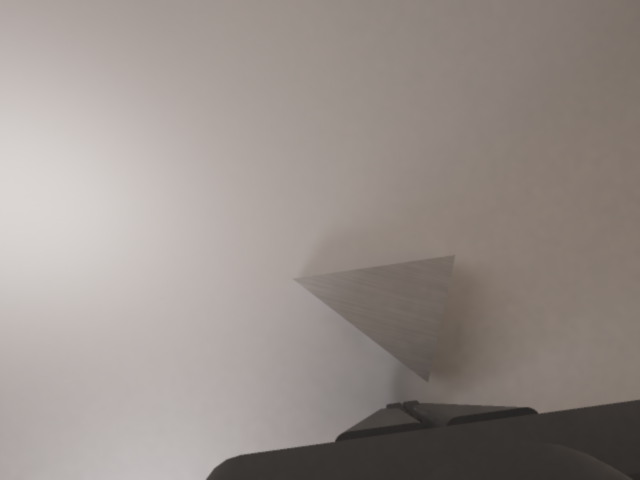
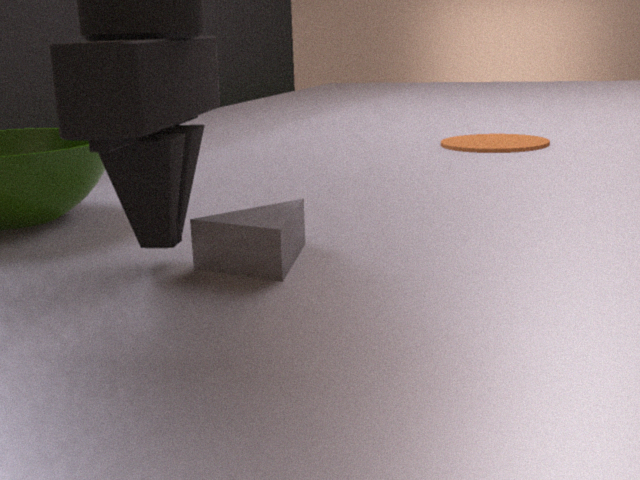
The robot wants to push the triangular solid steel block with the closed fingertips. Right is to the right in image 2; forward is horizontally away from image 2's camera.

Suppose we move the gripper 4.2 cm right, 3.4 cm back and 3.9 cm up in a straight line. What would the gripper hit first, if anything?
The triangular solid steel block
